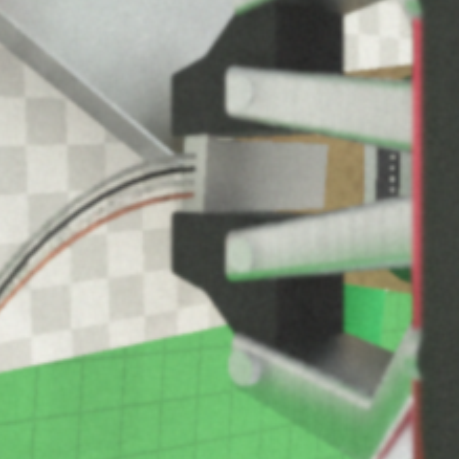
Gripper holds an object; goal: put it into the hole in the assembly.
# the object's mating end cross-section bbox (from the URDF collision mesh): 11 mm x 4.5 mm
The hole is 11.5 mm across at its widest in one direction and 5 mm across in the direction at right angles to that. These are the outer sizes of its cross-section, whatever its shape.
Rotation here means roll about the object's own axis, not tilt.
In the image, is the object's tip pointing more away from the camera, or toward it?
away
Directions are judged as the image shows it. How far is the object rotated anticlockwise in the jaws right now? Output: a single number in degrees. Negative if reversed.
-5.1
